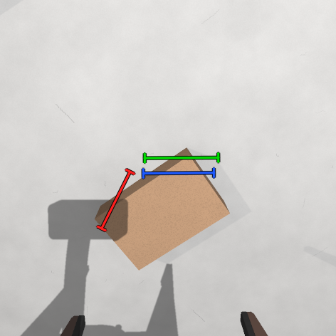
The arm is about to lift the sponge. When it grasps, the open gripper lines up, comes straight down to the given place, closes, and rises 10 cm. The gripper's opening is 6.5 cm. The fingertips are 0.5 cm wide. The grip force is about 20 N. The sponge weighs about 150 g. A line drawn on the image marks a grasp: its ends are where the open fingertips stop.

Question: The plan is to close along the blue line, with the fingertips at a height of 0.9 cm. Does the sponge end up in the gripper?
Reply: No.
